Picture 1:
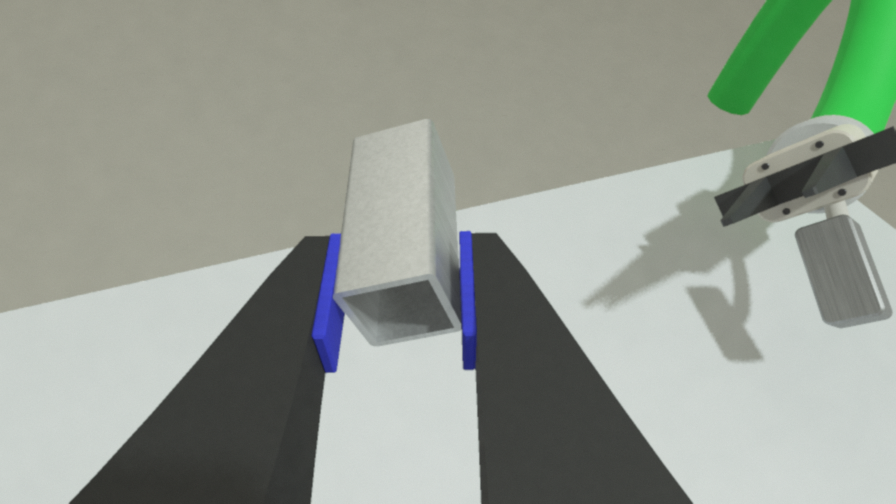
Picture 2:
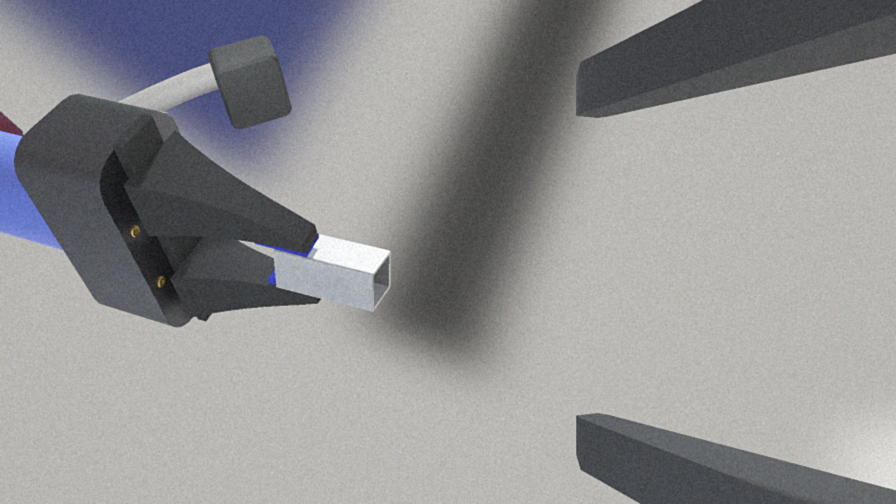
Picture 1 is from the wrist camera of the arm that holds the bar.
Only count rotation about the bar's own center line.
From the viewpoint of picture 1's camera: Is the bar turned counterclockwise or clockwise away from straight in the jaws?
counterclockwise
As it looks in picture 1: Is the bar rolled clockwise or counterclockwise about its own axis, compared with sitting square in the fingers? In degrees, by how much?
counterclockwise, 16°
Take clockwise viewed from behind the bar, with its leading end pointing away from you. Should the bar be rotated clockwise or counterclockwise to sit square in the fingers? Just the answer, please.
clockwise
